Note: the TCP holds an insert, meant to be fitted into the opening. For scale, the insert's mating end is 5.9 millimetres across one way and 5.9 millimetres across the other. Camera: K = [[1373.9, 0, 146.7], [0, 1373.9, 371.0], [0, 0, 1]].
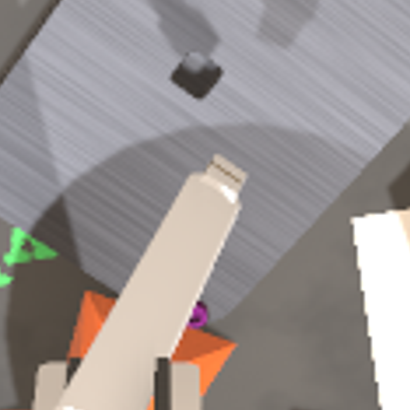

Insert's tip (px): x=222, y=177
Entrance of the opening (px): x=196, y=75
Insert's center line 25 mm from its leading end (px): x=190, y=239
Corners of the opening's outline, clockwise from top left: x=192, y=48, x=224, y=71, x=200, y=101, x=169, y=78
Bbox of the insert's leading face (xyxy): [196, 152, 248, 202]
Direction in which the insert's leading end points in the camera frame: [0.23, -0.47, 0.85]
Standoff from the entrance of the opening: 26.7 mm
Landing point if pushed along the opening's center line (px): x=225, y=107
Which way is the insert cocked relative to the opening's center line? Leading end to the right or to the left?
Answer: Right
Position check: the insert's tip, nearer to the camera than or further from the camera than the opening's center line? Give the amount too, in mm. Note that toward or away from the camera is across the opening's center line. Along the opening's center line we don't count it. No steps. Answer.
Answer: 5.7 mm further
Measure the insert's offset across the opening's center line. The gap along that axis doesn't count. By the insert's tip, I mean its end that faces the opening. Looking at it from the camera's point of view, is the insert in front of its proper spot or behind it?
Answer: behind
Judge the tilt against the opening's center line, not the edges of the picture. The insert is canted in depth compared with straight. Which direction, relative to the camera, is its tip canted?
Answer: Away from the camera
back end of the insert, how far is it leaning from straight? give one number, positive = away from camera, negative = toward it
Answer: -5°
